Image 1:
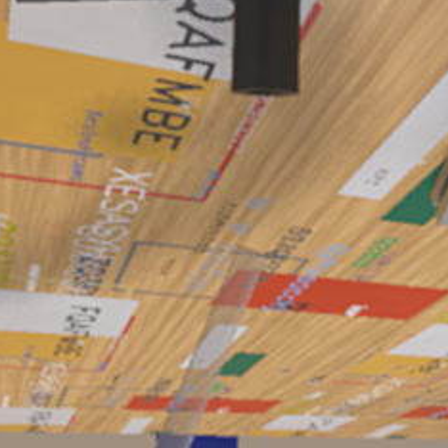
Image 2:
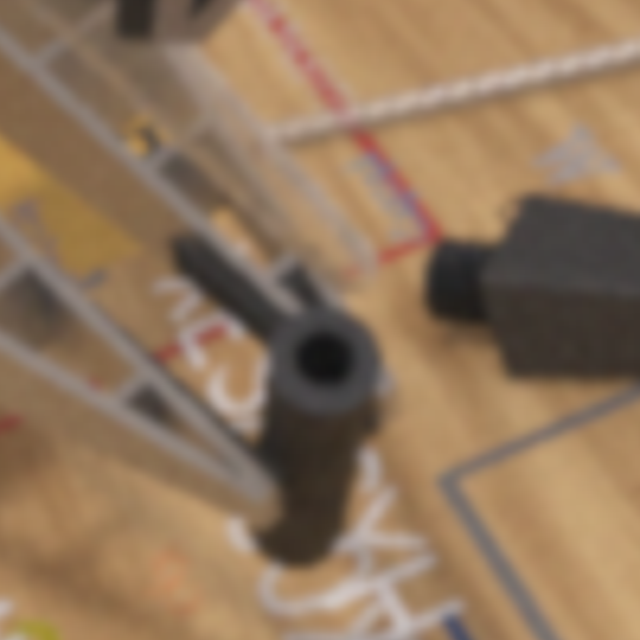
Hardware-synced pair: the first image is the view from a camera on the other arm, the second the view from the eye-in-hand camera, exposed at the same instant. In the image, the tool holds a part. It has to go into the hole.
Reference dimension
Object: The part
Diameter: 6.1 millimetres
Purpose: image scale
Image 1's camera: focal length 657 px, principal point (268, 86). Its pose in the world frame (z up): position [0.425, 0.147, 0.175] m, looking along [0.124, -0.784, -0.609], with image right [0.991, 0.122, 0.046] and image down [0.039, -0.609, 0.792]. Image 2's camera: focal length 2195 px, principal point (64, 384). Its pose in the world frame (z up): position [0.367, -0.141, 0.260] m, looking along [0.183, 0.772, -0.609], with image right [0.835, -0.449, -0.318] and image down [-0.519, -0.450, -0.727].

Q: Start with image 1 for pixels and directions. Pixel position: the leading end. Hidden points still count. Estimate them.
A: (251, 251)

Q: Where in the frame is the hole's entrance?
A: (265, 93)

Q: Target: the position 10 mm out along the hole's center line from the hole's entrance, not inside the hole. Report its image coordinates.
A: (263, 143)

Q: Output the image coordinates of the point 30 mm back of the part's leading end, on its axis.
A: (191, 398)

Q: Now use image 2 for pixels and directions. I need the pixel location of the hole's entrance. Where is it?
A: (324, 358)

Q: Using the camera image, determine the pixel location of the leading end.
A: (349, 267)

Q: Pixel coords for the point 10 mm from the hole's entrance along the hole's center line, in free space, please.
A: (330, 323)

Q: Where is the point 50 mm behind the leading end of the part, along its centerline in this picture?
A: (237, 151)

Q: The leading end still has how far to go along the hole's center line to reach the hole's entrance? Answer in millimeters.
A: 31.1 mm

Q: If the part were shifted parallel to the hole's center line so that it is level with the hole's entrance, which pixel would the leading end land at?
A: (328, 383)

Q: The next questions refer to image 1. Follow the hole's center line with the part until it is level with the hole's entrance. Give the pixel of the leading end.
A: (255, 94)

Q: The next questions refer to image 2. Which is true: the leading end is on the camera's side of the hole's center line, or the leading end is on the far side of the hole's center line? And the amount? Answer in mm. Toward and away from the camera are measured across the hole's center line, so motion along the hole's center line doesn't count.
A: camera's side, 3.0 mm

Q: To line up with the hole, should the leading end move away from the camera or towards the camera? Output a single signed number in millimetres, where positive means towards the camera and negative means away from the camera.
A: -3.0

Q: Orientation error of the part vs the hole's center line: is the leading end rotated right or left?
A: right

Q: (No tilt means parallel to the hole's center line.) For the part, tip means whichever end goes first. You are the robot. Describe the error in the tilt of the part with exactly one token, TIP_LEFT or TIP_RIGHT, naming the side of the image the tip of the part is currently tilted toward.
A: TIP_RIGHT

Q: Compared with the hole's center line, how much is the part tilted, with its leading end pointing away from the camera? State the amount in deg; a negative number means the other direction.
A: 17
